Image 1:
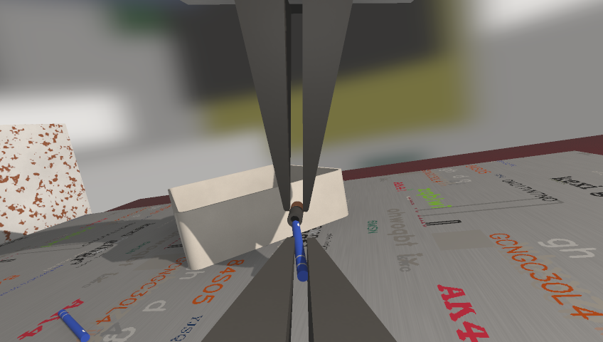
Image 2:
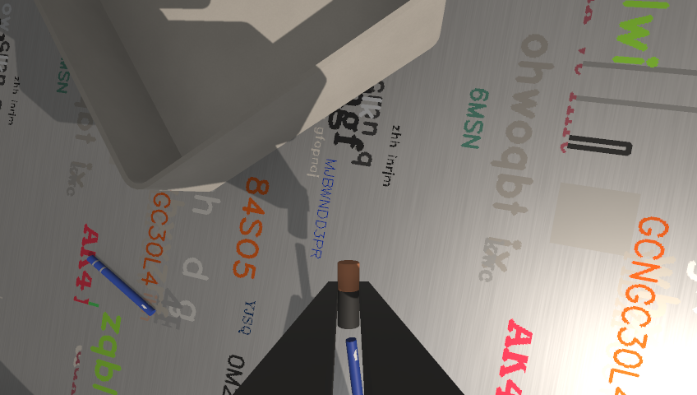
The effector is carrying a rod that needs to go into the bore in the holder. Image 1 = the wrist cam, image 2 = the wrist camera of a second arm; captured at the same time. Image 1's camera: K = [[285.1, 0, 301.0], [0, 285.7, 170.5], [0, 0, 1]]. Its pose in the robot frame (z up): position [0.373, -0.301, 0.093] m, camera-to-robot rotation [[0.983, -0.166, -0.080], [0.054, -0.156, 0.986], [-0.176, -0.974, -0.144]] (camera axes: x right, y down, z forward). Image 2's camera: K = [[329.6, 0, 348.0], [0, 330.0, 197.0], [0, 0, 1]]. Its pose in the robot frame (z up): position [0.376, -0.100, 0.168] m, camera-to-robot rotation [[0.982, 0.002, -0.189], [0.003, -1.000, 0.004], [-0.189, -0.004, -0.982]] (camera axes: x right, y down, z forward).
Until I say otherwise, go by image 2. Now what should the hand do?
Swing the rod's rear end 7 deg left, pivoting on its tip. Shift the rod 0.9 mm left. Then guide it straight in.
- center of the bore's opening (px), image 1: (294, 220)
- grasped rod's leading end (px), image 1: (295, 224)
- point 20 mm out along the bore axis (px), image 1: (291, 234)
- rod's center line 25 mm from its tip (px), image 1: (298, 243)
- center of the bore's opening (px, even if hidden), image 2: (348, 324)
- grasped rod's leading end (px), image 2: (350, 339)
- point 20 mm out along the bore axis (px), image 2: (348, 376)
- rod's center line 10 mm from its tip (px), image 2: (354, 365)
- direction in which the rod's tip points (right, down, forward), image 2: [-0.12, -0.99, 0.00]
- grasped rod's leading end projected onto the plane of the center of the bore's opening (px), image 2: (350, 324)
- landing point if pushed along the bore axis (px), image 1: (296, 220)

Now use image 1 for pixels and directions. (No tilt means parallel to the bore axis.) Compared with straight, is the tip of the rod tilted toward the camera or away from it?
The tip is tilted 2° away from the camera.
